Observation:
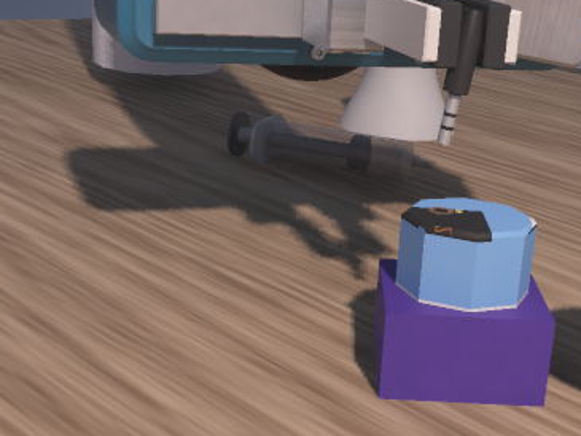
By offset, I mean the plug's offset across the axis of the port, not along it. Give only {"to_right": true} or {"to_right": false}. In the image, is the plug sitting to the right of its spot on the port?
{"to_right": false}
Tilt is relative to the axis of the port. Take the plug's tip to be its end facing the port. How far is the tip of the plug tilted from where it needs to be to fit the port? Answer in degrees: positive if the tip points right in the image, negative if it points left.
-8°
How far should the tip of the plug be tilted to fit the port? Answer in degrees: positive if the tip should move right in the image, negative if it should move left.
+8°
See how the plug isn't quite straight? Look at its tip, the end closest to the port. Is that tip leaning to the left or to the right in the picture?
Left
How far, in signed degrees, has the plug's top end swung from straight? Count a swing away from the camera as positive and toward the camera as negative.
+4°
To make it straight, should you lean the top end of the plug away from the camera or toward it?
toward
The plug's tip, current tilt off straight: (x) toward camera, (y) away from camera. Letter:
x
